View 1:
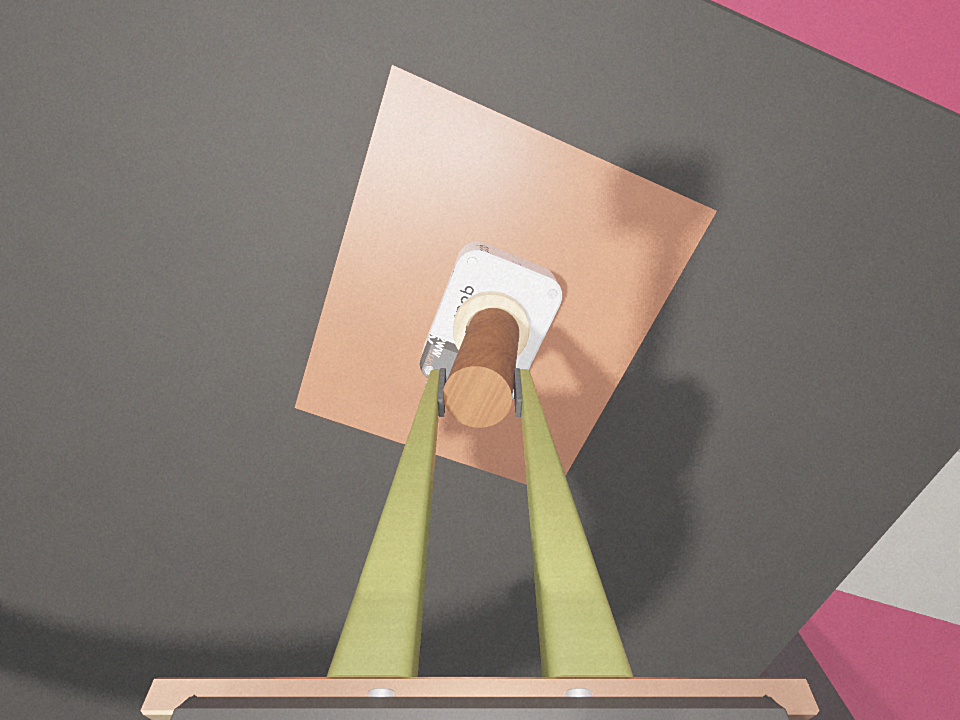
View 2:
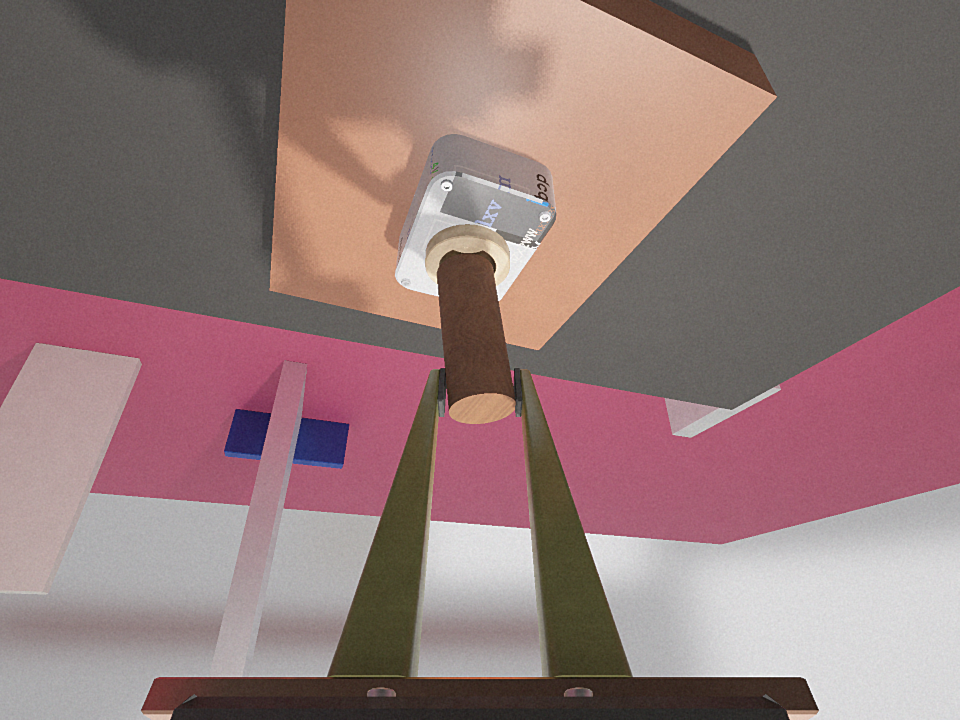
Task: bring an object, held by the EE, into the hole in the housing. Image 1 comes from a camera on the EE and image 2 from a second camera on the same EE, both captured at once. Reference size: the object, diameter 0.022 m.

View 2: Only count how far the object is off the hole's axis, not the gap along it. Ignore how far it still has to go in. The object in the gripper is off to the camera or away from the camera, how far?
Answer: Away from the camera, 1 mm.
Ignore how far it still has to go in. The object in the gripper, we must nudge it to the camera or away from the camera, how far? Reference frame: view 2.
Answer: To the camera, 1 mm.
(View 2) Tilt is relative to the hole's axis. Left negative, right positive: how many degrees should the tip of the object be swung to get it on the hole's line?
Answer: 7°
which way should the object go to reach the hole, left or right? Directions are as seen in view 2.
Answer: right
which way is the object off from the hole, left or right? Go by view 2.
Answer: left
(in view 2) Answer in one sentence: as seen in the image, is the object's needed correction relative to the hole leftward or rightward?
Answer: Its needed correction is rightward.
